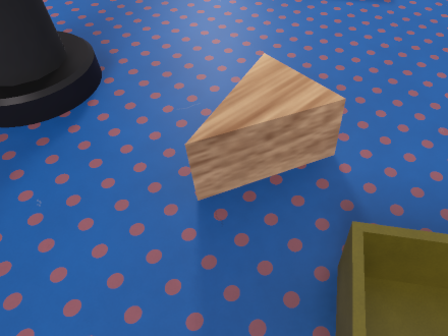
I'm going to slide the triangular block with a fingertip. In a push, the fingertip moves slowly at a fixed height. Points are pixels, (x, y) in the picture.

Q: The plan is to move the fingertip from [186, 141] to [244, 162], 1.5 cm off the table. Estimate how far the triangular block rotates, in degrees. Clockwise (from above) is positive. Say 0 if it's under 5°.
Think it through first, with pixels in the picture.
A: In the picture, it goes mostly right.
The center of mass is at [268, 124]. Projected to the push's height, it's at [268, 133].
The push's line passes below the center of mass.
Pushing right, below the center of mass, turns it counterclockwise.
Answer: -36
